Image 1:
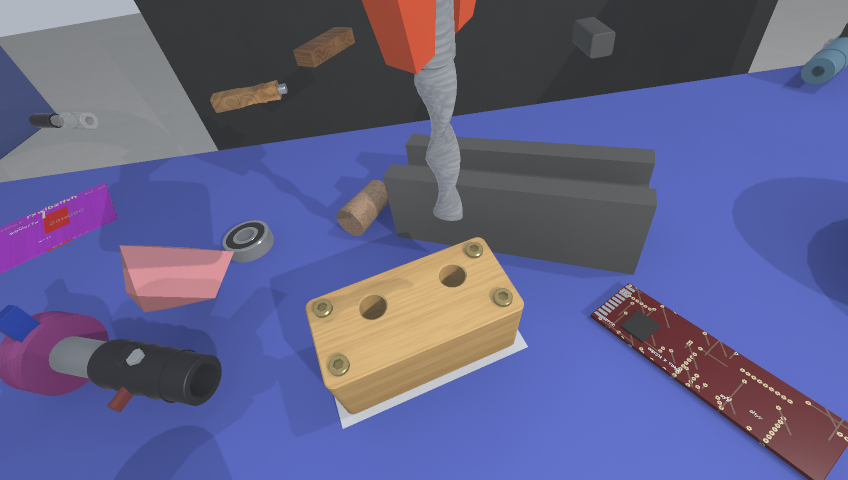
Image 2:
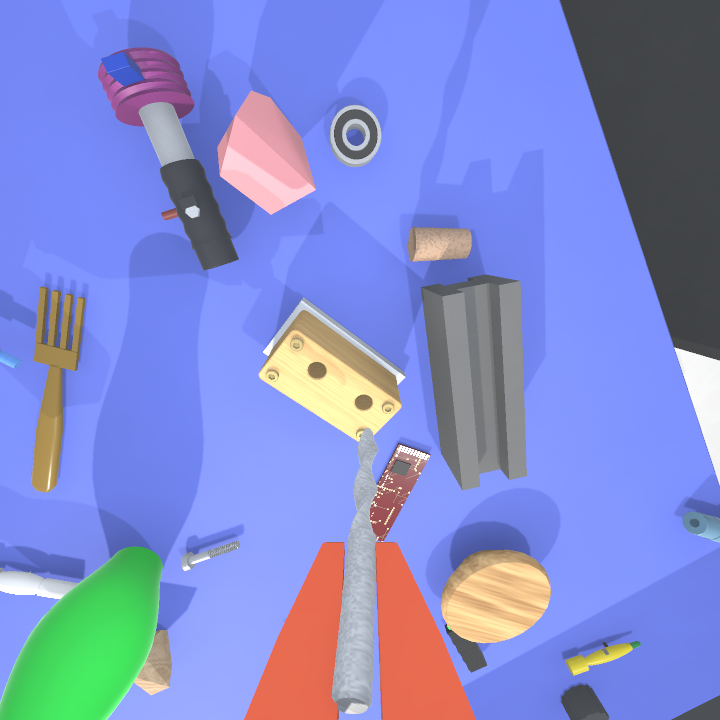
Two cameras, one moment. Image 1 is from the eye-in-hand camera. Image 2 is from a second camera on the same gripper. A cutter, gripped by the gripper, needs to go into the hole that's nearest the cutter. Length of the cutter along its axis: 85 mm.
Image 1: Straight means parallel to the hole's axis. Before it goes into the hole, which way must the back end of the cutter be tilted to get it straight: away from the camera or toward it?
The back end must be tilted 3° away from the camera.
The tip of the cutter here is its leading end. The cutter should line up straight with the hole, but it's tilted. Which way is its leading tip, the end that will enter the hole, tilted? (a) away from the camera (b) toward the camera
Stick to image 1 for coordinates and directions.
a
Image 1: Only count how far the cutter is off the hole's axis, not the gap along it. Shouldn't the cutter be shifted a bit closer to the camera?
Yes
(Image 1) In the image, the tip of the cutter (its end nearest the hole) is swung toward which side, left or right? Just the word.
right
